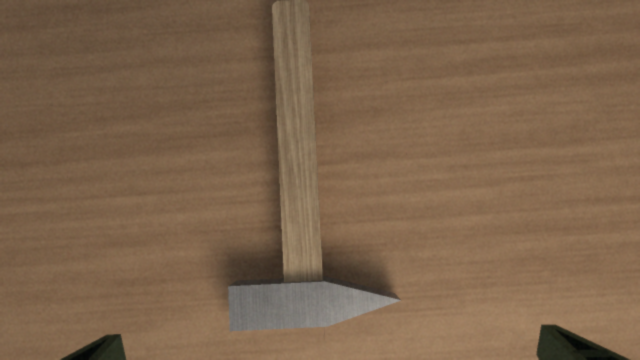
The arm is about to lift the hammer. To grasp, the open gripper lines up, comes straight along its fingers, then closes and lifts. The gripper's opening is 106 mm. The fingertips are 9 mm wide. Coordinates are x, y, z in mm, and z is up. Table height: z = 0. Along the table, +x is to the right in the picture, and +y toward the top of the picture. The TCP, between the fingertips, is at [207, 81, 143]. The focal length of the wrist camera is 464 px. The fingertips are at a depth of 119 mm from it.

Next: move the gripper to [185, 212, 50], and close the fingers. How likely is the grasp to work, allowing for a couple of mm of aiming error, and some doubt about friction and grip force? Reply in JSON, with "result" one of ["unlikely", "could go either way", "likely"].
{"result": "unlikely"}
